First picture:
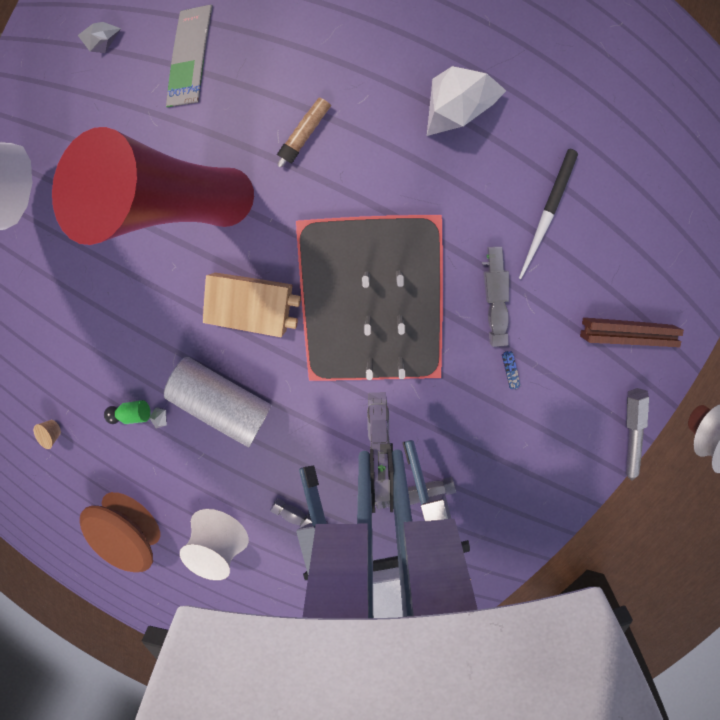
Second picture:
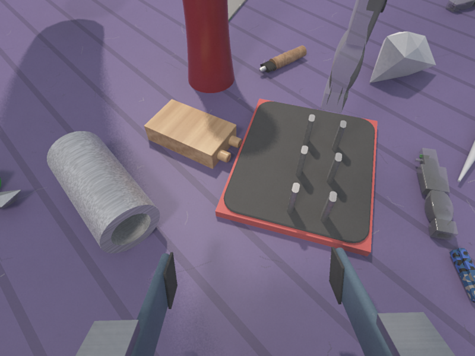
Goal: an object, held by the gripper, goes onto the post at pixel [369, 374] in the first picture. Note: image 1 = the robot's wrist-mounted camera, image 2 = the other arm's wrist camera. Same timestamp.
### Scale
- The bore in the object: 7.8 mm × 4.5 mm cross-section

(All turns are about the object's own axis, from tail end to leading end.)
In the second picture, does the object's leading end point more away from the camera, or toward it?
away

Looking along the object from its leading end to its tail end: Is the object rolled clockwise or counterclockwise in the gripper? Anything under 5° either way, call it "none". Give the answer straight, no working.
none

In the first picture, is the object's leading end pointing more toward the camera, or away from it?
away
